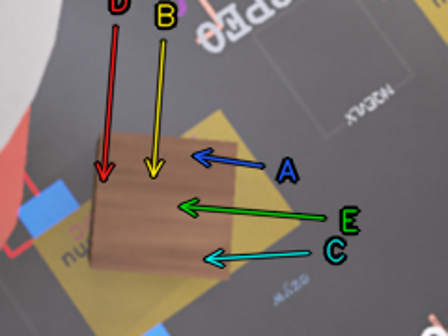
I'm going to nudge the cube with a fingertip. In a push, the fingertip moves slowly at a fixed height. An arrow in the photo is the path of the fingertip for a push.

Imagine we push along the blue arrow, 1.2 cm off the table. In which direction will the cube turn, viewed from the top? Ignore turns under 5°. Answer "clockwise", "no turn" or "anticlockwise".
anticlockwise

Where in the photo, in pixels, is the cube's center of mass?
[155, 204]
